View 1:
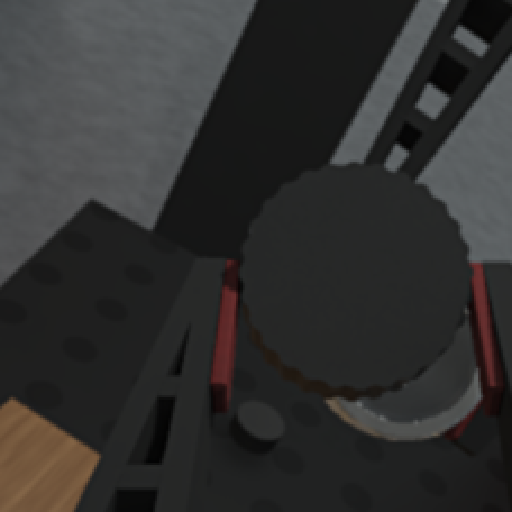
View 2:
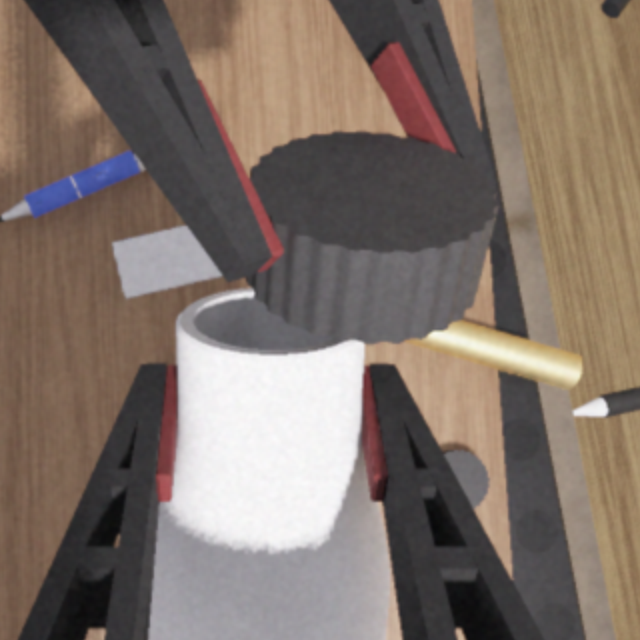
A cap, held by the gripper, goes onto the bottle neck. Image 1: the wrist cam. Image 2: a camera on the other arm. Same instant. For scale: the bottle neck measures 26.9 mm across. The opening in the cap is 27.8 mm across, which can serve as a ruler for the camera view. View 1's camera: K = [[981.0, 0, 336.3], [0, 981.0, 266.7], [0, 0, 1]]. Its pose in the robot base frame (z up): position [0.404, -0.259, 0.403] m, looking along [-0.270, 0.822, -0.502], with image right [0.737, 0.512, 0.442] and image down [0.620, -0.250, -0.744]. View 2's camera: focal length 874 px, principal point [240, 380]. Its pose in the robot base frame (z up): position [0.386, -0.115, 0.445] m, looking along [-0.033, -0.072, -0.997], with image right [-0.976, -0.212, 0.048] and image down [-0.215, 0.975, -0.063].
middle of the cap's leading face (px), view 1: [349, 294]
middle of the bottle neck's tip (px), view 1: [406, 351]
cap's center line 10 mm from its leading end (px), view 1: [355, 278]
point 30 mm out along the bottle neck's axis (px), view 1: [408, 366]
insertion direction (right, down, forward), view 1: [0.06, 0.03, 1.00]
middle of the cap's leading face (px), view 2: [360, 272]
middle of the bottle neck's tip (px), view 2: [270, 318]
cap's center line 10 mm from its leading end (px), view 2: [368, 207]
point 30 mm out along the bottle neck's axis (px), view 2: [274, 99]
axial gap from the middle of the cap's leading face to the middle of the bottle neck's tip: 7.6 mm
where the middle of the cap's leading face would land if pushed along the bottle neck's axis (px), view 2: [356, 324]
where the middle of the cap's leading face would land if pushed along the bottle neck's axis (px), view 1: [351, 294]

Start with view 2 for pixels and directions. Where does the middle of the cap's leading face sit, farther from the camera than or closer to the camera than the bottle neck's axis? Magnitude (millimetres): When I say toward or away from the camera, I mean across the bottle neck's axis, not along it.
1.1 mm closer

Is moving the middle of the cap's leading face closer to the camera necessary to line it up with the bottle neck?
no

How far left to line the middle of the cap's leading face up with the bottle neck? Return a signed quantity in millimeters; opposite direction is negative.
12.2

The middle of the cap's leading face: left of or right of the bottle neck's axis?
right

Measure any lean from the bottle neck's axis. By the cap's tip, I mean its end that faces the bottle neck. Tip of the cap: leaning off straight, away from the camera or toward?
Away

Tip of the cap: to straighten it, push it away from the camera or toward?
Toward

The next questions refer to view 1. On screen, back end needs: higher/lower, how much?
Lower, 13°

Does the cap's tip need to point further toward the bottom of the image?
No
